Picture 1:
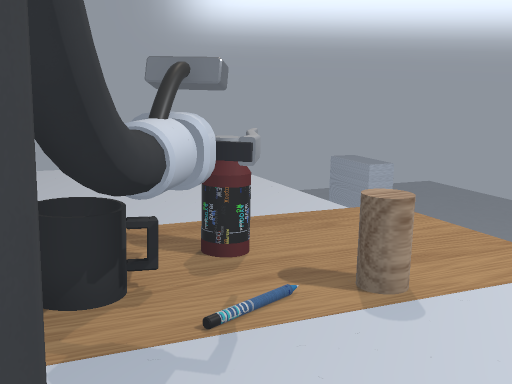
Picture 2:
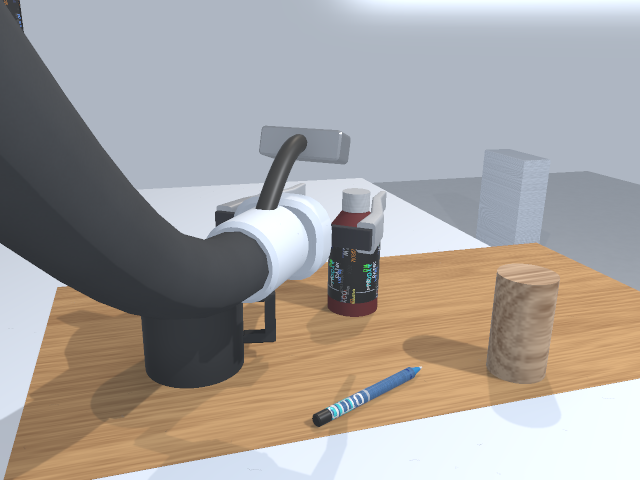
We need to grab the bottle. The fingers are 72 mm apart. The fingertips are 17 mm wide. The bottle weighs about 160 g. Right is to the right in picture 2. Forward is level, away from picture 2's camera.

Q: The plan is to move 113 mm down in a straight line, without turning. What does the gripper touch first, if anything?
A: The mug
